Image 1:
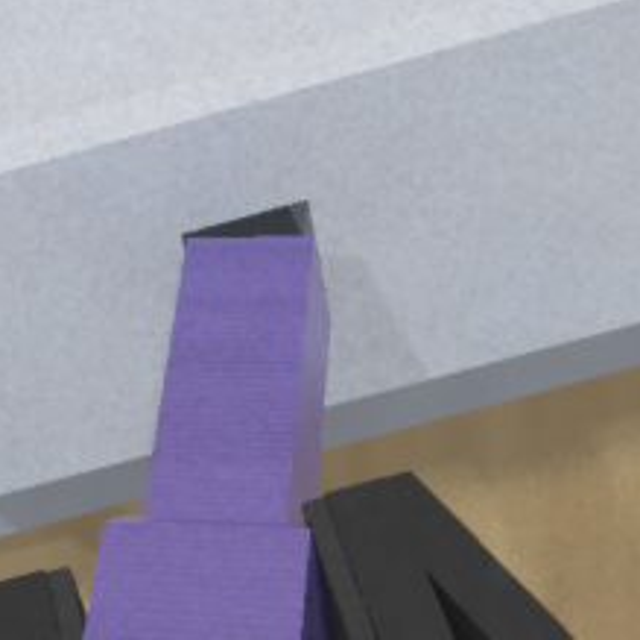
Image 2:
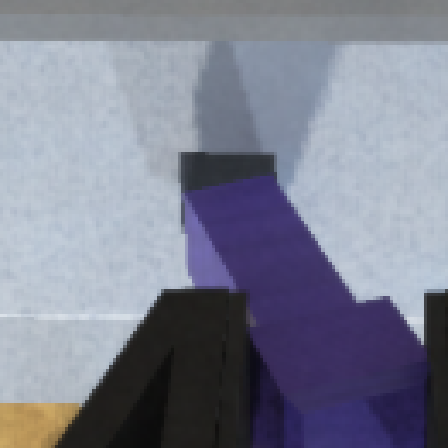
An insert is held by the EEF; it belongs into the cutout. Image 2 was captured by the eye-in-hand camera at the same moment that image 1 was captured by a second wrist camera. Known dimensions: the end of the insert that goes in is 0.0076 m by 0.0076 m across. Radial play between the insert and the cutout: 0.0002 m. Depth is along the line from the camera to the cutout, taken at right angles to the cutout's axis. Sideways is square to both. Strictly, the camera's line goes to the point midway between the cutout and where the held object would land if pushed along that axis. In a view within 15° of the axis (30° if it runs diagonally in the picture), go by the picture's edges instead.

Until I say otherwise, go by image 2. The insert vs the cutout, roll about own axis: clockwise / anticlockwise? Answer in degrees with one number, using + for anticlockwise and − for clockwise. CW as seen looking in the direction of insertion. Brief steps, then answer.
Across its leading end, its midline runs from (185, 233) to (273, 214)
Matched to the cutout, that would run from (185, 232) to (273, 214)
So it's rolled about 0°
Answer: 0
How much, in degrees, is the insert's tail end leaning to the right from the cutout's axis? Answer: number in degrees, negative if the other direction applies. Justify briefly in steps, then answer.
Leading end at (229, 223)
20 mm back along its center line: (315, 367)
If it were straight, that would be at (214, 390)
The difference has a component of 98.6 px to the right
At about 14.07 px/mm, that's 98.6 / 14.07 = 7.0 mm
Its tail end leans asin(7.0 / 20) = 20° that way, so its leading end points to the left
Answer: 20
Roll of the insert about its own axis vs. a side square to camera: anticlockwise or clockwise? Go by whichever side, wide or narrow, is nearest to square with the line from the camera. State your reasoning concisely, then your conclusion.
Across its leading end, its midline runs from (185, 233) to (273, 214)
Square to the camera, that would run from (190, 248) to (268, 198)
So it's rolled about 24° clockwise
Answer: clockwise
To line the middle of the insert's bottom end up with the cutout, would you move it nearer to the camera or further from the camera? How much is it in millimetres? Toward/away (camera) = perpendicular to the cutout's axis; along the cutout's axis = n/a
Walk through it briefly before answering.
Image 2: leading end at (229, 223), cutout at (228, 193)
Image 1: leading end at (259, 279), cutout at (254, 263)
Let g be the gap along the axis, d the offset away from image 2's camera, and s the offset to the right in image 2
s ≈ 0.3 mm
In image 2 it looks 2.4 mm out along the axis: 0.56 g + 0.83 d = 2.4
In image 1 it looks 1.0 mm out along the axis: 0.7 g - 0.69 d - 0.15 s = 1.0
Solving: g = 2.6 mm, d = 1.1 mm
Answer: 1.1 mm nearer
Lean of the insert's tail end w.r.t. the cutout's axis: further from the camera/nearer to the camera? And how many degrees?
5° nearer
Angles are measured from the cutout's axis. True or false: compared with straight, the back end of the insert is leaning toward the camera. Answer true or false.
true
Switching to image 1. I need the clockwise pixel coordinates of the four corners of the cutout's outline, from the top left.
(181, 234), (308, 199), (325, 291), (203, 324)
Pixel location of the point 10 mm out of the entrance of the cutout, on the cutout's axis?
(300, 379)
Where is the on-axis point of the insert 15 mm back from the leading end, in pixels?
(234, 488)
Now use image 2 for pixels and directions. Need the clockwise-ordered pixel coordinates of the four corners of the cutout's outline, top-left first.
(179, 152), (275, 153), (277, 234), (182, 233)
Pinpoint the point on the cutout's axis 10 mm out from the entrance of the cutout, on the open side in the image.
(221, 267)
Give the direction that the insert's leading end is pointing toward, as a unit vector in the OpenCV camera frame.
[-0.32, -0.31, 0.89]
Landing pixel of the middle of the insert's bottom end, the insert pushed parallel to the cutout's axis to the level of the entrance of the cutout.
(231, 205)
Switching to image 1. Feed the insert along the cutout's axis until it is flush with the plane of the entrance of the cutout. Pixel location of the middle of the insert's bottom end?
(248, 251)
